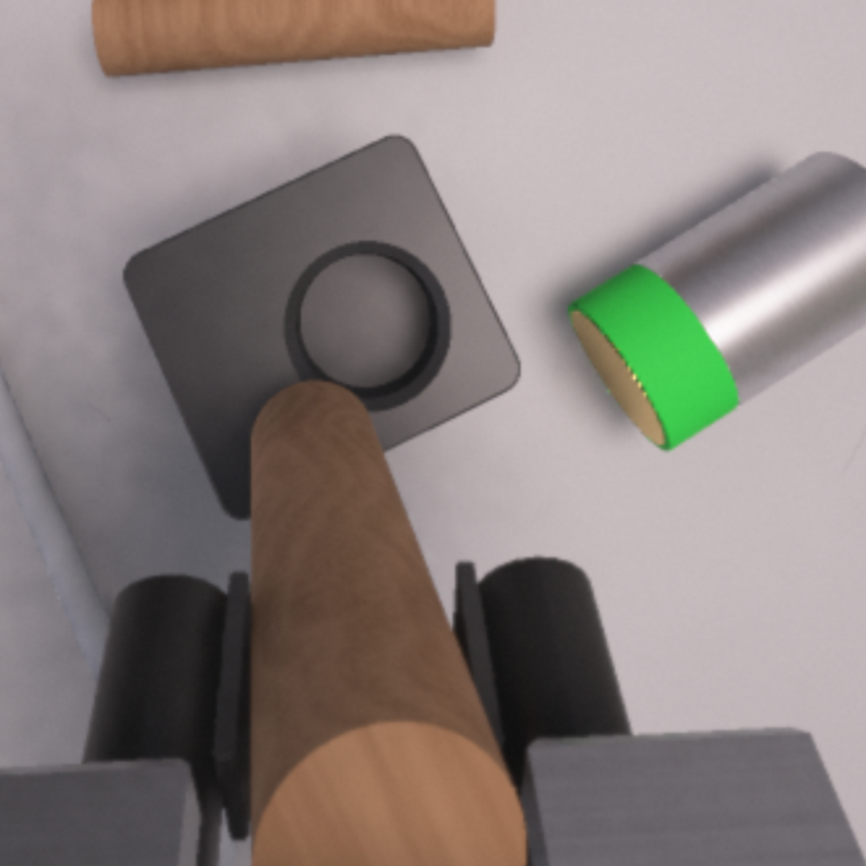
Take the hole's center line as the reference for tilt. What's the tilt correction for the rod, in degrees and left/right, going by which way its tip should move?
6° right
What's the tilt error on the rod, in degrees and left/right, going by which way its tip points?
6° left
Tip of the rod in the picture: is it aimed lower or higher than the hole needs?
higher
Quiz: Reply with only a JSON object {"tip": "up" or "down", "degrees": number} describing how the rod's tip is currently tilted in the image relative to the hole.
{"tip": "up", "degrees": 10}
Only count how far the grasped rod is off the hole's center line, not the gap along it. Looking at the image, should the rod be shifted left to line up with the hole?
No
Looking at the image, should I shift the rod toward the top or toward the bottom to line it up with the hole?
Shift it toward the top of the image.
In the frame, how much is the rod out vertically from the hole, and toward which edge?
18.1 mm, toward the bottom edge
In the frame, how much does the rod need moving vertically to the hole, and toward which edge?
18.1 mm, toward the top edge
